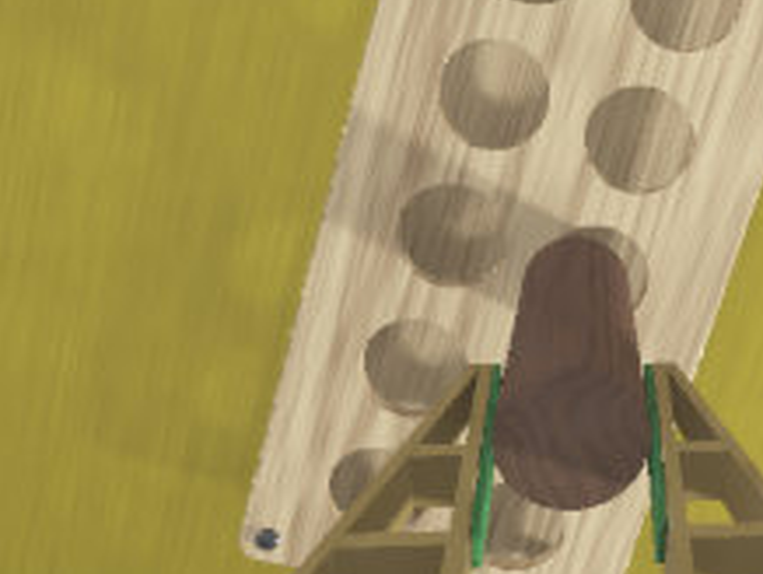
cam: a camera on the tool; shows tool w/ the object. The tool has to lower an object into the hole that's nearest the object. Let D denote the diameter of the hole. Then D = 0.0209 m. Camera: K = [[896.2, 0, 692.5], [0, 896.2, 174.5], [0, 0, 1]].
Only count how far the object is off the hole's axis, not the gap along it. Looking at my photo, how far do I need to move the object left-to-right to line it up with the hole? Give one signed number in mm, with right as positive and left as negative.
+3.6 mm

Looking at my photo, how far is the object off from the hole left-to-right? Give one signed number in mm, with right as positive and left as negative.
-3.6 mm

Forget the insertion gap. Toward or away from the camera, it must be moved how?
Toward the camera

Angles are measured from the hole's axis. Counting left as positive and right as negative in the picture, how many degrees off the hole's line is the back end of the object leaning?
-2°

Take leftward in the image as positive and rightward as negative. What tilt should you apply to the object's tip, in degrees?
-2°

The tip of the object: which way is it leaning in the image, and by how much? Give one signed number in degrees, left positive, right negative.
2°
